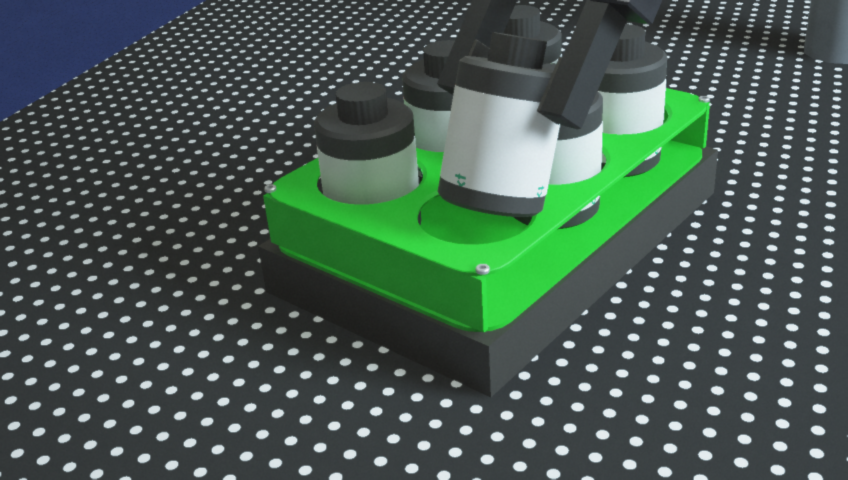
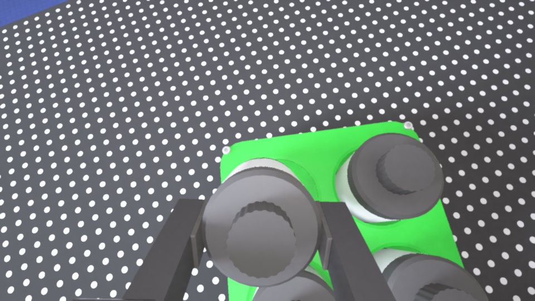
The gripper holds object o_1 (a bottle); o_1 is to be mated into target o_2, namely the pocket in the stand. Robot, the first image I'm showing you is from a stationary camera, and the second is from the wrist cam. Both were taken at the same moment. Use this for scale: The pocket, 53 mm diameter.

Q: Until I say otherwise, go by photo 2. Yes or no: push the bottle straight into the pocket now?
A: No. Swing the bottle's top 4° left and 21° up in the image, pivoting on its lower end. Shift the bottle 10.1 mm right. Then push it straight in.
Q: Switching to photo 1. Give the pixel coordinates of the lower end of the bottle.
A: x=489, y=203
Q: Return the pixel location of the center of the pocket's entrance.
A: x=474, y=212
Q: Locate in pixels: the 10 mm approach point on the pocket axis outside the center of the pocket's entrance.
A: x=473, y=192
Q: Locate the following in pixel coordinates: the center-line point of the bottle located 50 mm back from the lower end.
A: x=509, y=92
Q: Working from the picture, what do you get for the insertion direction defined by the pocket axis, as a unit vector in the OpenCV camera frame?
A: [0.06, 0.85, 0.52]
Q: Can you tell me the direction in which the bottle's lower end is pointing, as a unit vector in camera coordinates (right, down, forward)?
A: [-0.16, 0.96, 0.24]
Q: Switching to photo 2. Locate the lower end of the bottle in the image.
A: x=262, y=194
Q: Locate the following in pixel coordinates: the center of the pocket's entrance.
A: x=278, y=196
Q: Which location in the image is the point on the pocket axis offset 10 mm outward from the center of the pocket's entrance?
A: x=278, y=194
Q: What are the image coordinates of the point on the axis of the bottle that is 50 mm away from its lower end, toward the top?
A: x=261, y=220
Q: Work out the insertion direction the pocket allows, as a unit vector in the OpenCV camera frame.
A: [0.06, 0.31, 0.95]
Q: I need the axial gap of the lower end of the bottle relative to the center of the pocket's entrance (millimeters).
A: 8.2 mm
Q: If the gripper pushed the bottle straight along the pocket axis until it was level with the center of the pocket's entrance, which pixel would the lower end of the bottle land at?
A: x=263, y=196
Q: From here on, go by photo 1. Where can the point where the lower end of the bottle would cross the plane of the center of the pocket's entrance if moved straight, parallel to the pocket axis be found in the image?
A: x=489, y=219
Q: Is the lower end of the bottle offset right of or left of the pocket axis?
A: right
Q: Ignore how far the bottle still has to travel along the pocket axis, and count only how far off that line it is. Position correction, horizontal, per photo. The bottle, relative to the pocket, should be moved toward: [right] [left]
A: Left
